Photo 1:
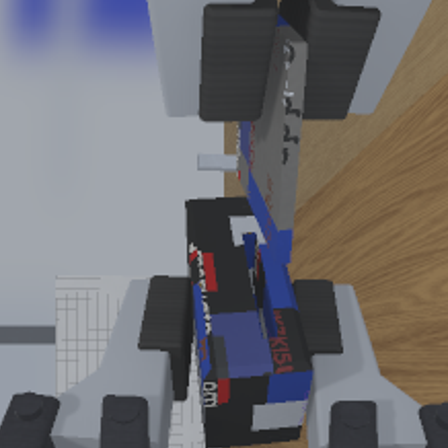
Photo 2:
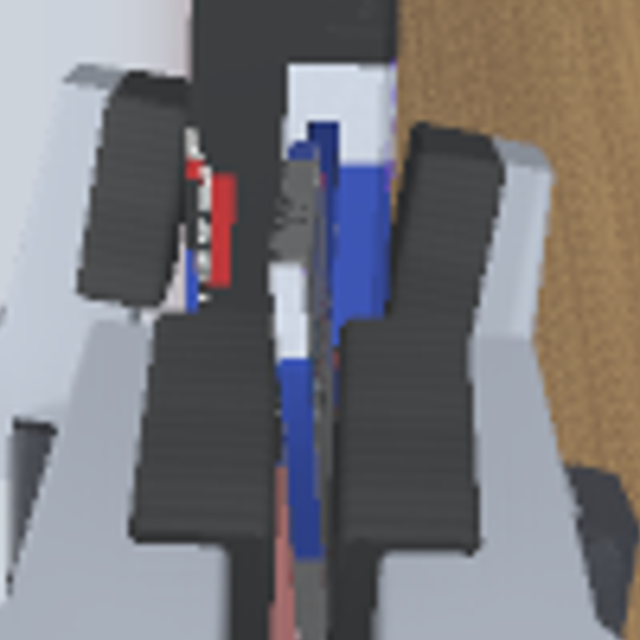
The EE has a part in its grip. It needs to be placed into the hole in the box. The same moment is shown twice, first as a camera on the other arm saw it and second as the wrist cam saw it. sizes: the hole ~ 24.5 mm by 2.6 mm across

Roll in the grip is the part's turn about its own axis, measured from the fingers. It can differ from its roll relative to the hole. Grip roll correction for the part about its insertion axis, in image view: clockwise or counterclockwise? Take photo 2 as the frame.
clockwise
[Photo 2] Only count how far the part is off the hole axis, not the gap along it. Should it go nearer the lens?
No
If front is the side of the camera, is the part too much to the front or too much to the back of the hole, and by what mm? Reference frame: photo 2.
Too much to the front, 2 mm.
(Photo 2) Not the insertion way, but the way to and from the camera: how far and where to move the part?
2 mm farther from the camera
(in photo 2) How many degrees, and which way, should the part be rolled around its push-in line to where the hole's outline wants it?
6° clockwise.
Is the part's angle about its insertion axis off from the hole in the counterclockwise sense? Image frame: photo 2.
Yes.
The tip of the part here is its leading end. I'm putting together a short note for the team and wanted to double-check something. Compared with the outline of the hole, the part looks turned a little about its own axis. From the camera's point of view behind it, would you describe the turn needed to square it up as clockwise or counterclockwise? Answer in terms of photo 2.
Clockwise
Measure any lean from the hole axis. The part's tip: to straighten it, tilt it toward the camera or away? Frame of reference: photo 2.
Toward, by 3°.
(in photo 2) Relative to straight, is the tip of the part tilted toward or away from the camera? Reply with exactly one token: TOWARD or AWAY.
AWAY
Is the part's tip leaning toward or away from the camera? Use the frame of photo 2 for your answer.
It's leaning away from the camera.
